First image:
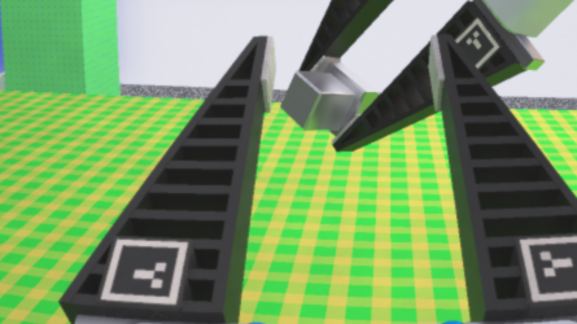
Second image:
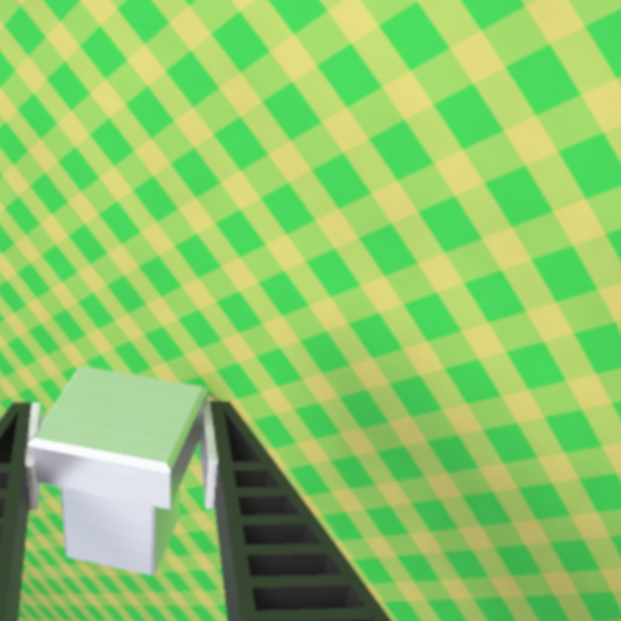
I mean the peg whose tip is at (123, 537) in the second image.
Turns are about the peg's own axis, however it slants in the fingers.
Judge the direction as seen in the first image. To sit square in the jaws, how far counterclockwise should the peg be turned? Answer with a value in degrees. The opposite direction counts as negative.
-18.6
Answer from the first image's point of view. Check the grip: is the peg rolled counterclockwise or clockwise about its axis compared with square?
counterclockwise
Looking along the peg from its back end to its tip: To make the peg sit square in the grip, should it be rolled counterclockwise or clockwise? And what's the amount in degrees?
counterclockwise, 18.6°
